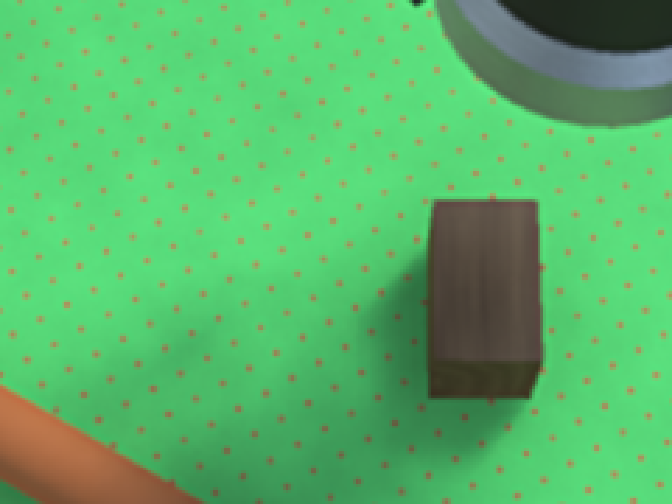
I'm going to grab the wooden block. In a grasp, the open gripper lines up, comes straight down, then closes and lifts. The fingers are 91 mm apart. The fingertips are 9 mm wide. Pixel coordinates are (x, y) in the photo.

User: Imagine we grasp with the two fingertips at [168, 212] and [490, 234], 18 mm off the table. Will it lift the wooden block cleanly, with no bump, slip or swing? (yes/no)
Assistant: no
